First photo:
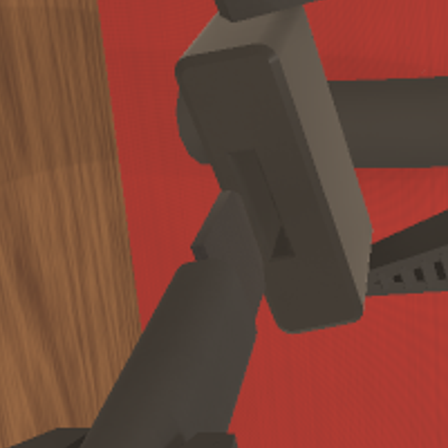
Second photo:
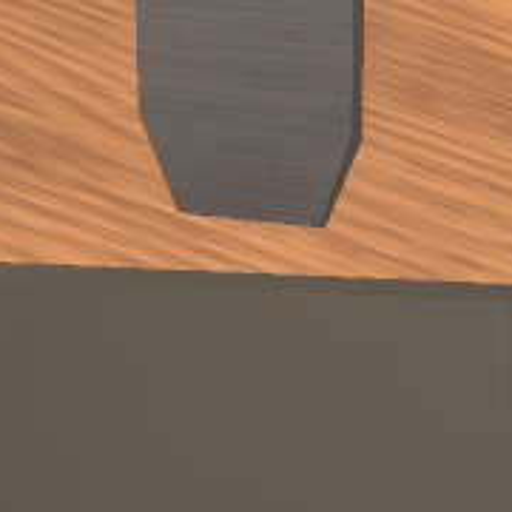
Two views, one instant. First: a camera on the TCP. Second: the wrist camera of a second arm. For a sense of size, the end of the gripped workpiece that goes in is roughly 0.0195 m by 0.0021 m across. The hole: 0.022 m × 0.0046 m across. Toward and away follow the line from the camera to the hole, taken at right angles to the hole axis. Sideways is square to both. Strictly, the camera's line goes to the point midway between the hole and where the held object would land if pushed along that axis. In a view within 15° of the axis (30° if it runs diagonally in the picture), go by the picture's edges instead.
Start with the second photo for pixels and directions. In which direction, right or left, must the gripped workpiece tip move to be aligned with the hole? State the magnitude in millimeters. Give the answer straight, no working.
0.2 mm right
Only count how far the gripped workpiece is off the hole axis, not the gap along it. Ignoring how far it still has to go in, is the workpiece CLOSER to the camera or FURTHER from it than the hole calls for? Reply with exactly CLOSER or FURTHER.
FURTHER
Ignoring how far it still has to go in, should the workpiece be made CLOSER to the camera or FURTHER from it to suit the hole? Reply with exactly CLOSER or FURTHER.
CLOSER
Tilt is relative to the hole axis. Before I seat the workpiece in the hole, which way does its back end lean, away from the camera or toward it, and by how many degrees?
Toward the camera, by 3 degrees.
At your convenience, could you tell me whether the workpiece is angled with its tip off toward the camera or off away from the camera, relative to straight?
Away
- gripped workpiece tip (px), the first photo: (249, 228)
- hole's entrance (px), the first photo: (261, 207)
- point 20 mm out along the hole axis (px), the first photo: (247, 247)
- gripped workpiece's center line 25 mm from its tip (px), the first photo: (230, 273)
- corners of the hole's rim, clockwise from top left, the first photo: (229, 155), (252, 151), (292, 255), (270, 259)
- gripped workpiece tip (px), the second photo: (251, 220)
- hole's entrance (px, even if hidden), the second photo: (257, 290)
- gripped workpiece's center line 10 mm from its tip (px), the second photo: (250, 102)
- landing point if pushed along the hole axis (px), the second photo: (255, 293)
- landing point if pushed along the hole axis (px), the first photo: (253, 215)
